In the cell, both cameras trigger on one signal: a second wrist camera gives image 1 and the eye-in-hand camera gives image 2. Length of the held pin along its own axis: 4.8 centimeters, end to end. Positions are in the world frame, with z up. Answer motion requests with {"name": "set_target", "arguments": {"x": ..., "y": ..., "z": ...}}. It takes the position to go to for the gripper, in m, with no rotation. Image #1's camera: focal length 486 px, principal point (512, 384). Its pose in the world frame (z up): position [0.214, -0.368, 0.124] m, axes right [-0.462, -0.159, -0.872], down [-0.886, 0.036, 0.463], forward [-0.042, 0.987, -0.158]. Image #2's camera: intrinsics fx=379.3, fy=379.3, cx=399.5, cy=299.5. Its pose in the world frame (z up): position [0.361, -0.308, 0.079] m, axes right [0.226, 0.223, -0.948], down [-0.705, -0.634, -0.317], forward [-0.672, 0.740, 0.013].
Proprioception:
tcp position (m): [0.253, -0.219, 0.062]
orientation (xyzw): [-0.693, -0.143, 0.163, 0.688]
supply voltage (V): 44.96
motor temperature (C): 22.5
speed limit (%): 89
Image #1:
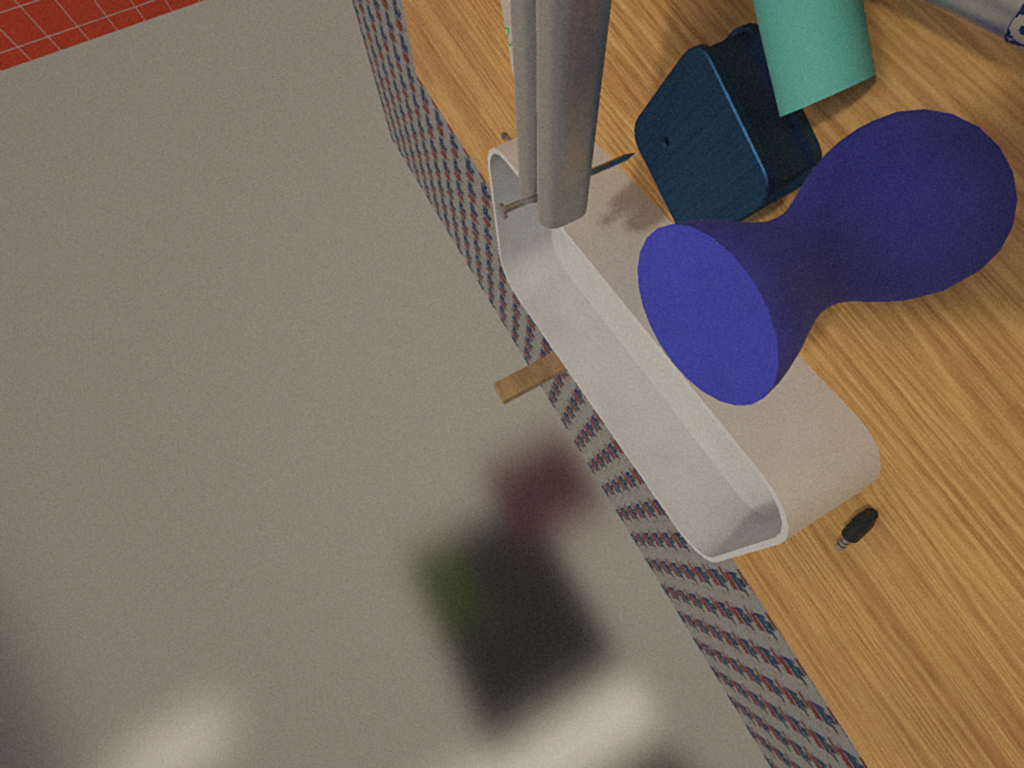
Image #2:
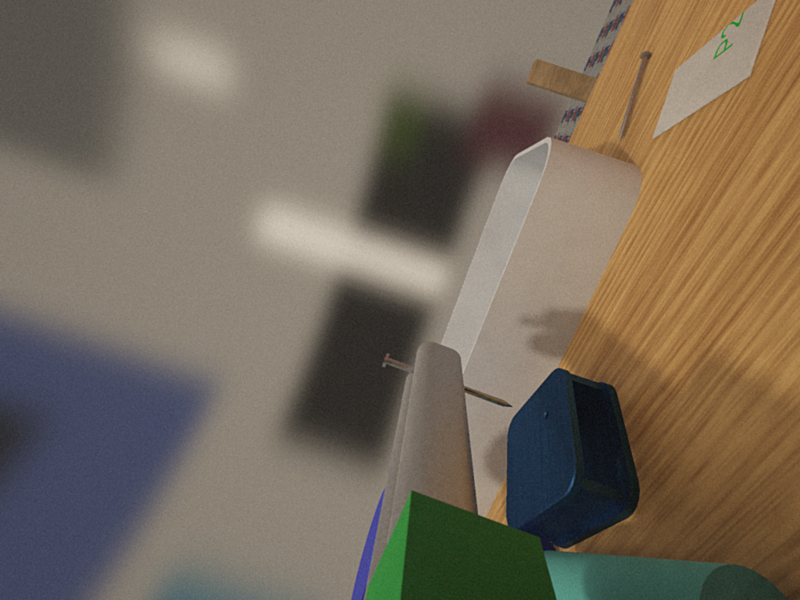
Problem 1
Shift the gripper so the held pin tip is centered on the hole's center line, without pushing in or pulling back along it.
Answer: {"name": "set_target", "arguments": {"x": 0.252, "y": -0.217, "z": 0.062}}
